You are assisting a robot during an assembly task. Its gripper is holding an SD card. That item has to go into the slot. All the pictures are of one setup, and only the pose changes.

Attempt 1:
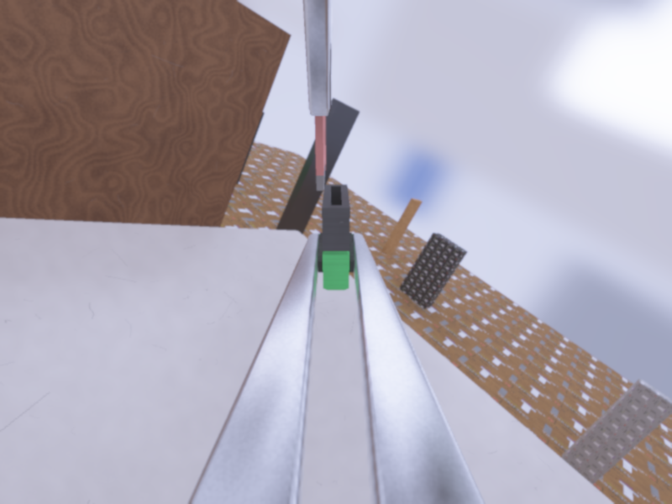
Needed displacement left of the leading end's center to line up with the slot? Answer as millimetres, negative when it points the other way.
-5
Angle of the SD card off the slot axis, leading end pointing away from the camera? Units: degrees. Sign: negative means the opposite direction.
+10.1
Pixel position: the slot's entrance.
[336, 194]
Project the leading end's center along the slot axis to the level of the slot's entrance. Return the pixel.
[322, 197]

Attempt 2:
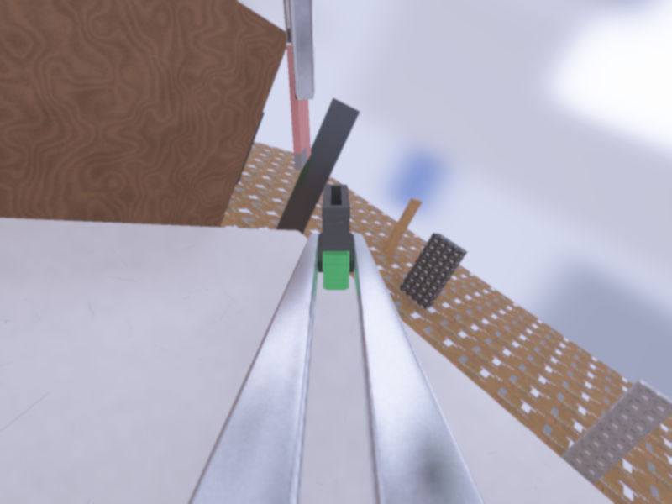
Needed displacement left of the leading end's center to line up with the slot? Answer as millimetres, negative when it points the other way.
-10
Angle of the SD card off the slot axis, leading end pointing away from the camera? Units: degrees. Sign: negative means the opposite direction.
+1.8
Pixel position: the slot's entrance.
[336, 194]
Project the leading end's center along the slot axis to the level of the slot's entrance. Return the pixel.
[304, 195]
